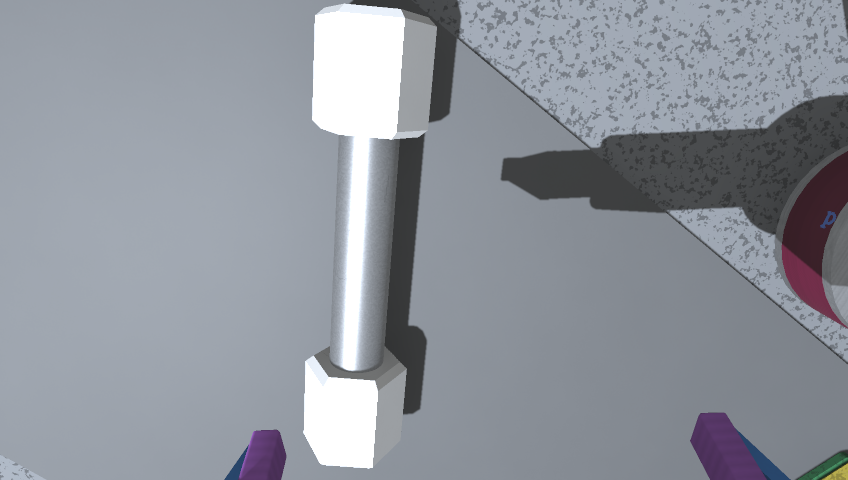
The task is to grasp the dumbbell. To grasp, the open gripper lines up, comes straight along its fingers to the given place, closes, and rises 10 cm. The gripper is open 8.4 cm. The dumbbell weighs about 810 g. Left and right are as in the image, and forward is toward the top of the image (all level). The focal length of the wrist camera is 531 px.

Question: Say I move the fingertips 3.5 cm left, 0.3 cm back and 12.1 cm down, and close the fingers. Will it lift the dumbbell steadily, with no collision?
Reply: Yes
